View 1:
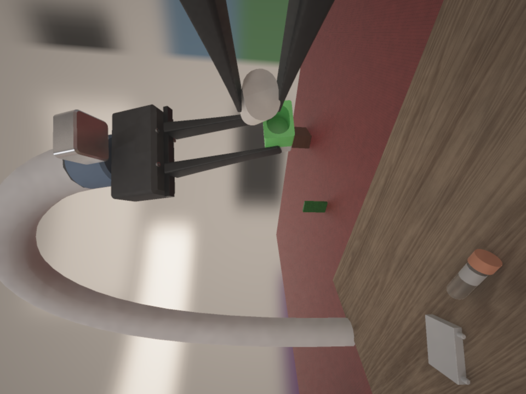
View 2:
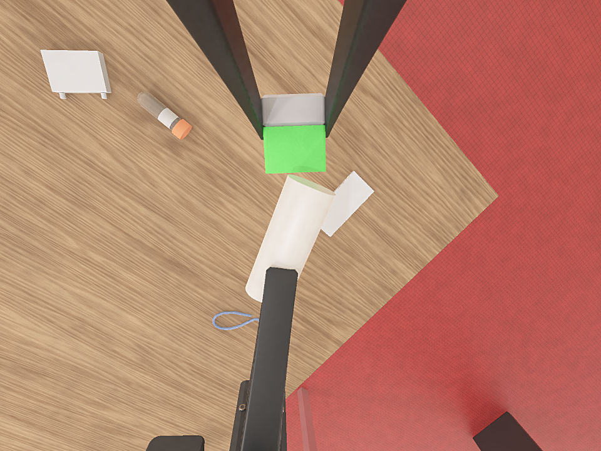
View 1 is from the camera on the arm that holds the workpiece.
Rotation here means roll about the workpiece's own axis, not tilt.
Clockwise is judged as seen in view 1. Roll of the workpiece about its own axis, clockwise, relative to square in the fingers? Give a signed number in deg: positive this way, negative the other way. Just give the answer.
-10.9
